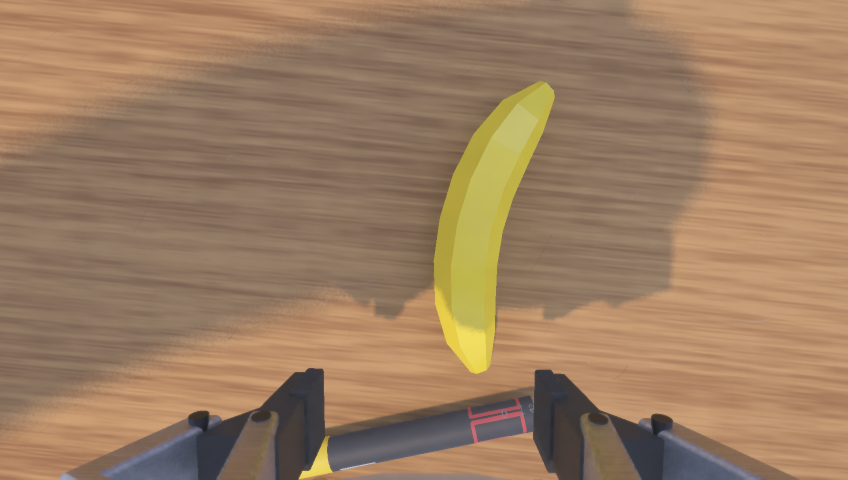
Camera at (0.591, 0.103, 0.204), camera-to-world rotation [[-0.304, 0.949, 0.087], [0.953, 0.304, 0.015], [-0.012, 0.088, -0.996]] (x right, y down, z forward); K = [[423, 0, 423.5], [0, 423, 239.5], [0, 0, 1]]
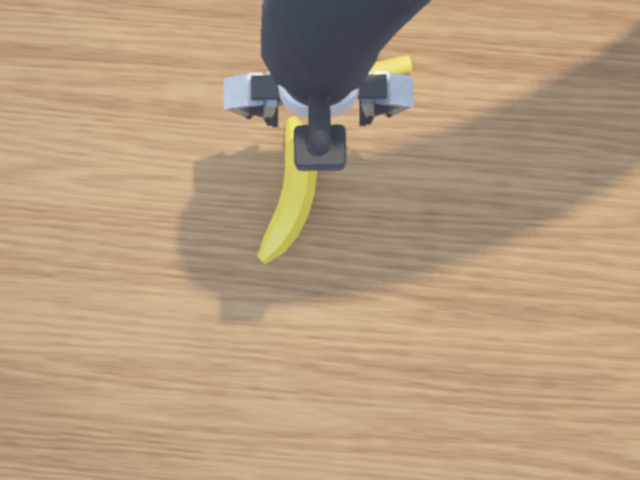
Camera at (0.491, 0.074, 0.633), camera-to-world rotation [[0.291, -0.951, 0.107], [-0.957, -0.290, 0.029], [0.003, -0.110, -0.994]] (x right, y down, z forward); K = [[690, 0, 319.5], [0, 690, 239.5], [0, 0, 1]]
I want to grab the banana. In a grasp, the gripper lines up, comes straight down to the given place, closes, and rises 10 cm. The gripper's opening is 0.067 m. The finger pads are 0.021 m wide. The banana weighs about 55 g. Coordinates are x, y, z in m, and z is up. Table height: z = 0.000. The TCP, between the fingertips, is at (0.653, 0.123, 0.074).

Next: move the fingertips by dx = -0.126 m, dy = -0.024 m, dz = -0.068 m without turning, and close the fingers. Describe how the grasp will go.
A finger hits the banana on the way in.

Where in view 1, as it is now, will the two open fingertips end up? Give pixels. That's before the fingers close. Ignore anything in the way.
(388, 64) and (536, 64)
